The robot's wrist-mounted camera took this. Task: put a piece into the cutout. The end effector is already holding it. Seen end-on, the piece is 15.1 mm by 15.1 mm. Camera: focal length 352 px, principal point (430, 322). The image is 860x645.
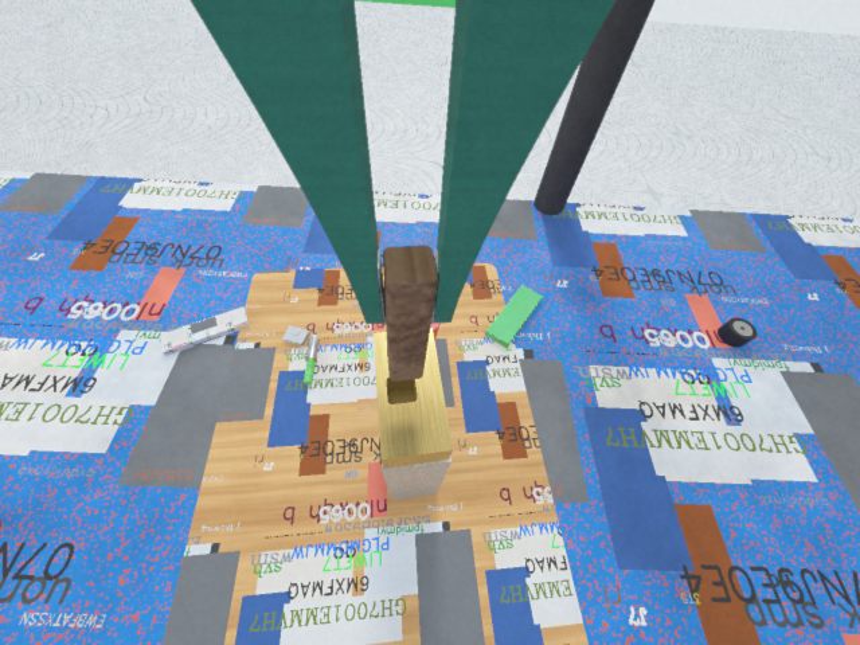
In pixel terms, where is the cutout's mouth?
(401, 389)
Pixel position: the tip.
(405, 365)
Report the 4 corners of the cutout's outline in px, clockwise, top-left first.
(385, 377), (414, 374), (418, 401), (388, 405)
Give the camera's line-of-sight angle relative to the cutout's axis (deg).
22°
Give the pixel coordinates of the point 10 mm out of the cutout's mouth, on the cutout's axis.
(401, 381)
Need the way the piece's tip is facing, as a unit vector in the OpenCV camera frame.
[-0.08, 0.55, 0.83]
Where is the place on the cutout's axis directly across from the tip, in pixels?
(400, 364)
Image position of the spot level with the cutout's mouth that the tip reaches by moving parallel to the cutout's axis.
(405, 389)
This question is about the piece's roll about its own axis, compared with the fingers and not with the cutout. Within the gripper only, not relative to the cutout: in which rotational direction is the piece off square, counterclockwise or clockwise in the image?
Counterclockwise
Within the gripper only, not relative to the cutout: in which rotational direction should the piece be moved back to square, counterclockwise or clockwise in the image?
Clockwise
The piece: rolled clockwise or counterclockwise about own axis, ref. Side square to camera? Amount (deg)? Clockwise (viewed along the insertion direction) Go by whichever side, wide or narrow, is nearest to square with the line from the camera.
Counterclockwise, 9°
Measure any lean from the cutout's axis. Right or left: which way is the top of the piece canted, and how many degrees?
Right, 2 degrees
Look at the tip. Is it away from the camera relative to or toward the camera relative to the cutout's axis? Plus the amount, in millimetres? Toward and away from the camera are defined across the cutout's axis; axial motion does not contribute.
Toward, 1 mm
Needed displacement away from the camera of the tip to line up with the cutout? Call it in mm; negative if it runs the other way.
+1
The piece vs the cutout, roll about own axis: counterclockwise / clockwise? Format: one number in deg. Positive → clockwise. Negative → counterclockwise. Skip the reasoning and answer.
-1
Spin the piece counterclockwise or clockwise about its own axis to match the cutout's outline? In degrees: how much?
Clockwise, 1°
